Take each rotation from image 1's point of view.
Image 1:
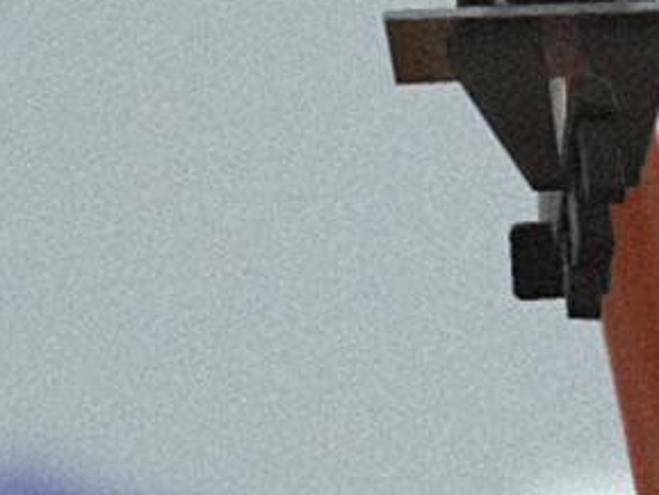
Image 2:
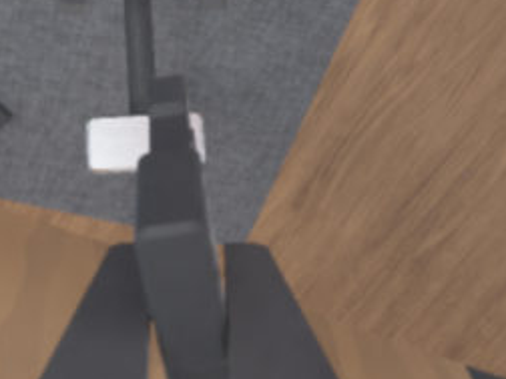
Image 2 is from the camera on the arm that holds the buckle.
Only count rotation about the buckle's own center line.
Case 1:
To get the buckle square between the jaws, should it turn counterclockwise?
yes
